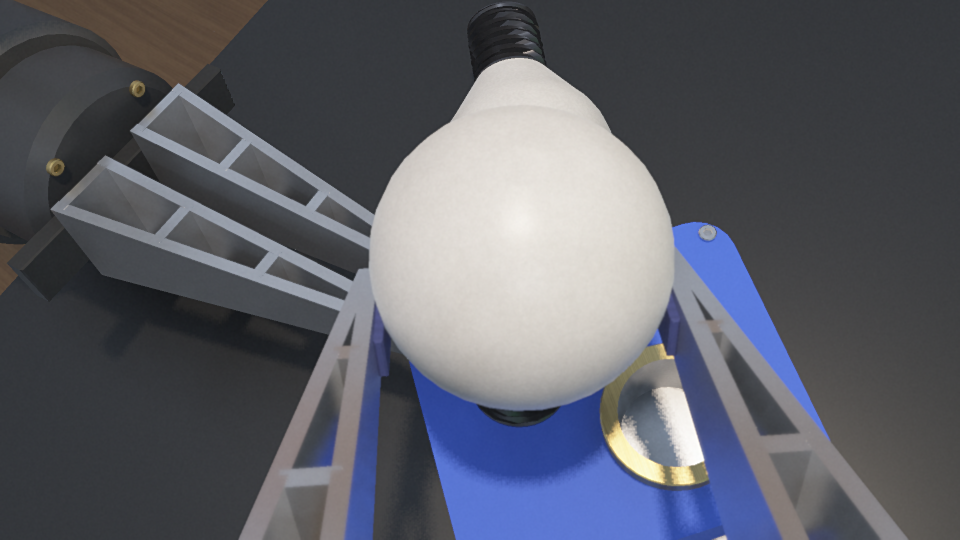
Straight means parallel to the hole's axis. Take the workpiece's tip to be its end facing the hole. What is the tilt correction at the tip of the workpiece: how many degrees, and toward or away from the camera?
5° away from the camera
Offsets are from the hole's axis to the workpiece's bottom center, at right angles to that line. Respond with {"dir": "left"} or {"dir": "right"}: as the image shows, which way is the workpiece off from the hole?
{"dir": "left"}
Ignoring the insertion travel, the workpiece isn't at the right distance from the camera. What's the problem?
It's too far from the camera.
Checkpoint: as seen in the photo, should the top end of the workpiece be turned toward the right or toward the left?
left
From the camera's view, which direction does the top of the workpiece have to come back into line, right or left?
Left
